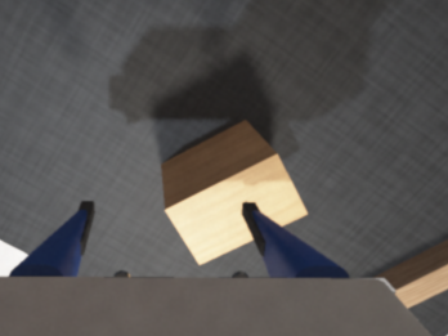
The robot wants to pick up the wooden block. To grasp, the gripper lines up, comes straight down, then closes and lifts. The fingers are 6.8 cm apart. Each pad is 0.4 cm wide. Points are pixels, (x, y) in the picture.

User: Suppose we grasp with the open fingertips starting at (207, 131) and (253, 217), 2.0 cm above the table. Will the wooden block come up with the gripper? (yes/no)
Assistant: yes
